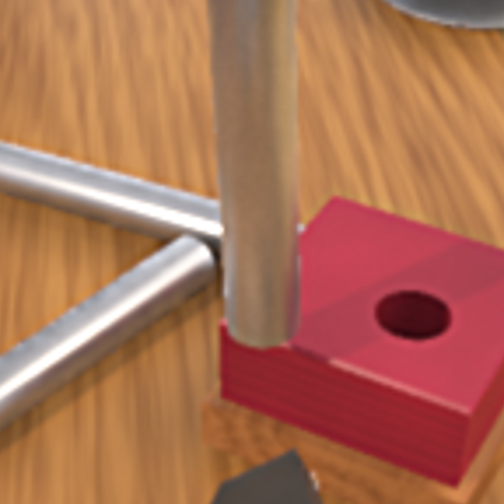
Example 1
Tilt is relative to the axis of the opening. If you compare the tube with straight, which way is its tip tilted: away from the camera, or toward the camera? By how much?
Away from the camera, 2 degrees
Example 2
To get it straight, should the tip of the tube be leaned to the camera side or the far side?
Lean it 2° to the camera side.
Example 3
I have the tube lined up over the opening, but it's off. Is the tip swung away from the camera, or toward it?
Away from the camera.
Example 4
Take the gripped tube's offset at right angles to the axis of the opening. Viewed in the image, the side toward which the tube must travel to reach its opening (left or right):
Right
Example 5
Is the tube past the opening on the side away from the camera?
No
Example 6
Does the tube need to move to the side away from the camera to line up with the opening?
Yes
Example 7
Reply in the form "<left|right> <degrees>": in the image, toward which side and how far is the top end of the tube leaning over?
left 2
